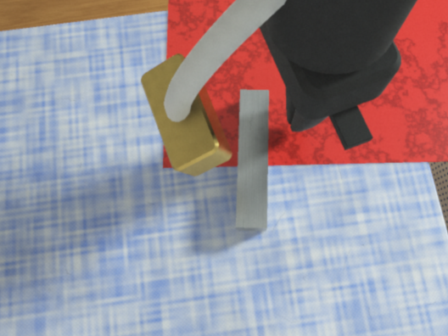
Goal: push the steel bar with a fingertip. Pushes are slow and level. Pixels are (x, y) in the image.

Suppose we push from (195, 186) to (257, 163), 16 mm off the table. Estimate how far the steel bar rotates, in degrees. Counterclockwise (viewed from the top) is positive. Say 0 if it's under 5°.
23
